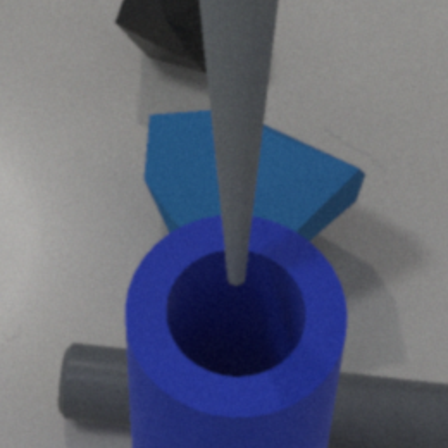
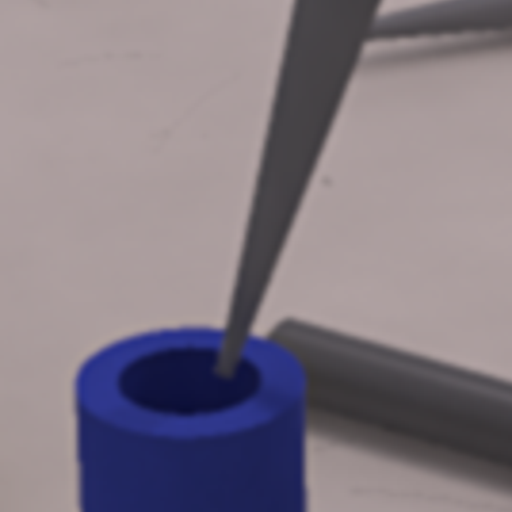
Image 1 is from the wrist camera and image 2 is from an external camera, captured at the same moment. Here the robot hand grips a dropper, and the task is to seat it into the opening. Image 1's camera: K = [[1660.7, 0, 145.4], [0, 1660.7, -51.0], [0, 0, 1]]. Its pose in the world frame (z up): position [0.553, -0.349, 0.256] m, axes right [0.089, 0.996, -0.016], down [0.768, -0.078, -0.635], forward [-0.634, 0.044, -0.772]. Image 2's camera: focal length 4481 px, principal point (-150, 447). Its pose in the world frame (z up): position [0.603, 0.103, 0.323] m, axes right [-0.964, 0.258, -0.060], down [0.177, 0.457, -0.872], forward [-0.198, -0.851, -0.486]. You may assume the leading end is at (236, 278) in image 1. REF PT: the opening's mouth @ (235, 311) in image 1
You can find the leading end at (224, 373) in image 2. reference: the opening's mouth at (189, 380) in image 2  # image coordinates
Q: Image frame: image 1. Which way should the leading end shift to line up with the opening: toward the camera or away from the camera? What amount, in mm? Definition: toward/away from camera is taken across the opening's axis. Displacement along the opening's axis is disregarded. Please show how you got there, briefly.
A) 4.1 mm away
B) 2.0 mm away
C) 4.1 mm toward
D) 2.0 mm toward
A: Image 1: leading end at (236, 278), opening at (235, 311)
Image 2: leading end at (224, 373), opening at (189, 380)
Let g be the gap along the axis, d the offset away from image 1's camera, and s the offset to the right in image 1
s ≈ -0.2 mm
In image 1 it looks 3.9 mm out along the axis: 0.46 g + 0.89 d = 3.9
In image 2 it looks 0.8 mm out along the axis: 0.88 g + 0.07 d - 0.47 s = 0.8
Solving: g = 0.5 mm, d = 4.1 mm
Answer: C

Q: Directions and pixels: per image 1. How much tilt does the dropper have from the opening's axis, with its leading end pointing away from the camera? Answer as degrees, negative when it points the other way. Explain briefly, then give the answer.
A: If it were straight, the dropper would be seen about 28° from end-on
It's seen about 45° from end-on
Its rear end leans 45 - 28 = 17° away from the camera, so its leading end points toward the camera
Answer: -17

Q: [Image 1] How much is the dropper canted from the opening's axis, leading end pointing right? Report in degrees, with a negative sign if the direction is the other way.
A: 2
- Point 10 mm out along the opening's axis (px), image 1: (238, 271)
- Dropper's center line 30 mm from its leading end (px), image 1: (238, 83)
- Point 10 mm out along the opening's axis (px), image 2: (187, 304)
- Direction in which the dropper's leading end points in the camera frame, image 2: [-0.23, 0.88, 0.42]
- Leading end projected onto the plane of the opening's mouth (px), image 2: (224, 376)
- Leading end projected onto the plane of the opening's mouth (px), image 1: (236, 280)

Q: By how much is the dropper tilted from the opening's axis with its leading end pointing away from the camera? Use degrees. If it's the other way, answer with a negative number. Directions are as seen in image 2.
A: -5

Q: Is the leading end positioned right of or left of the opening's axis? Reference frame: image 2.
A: Right
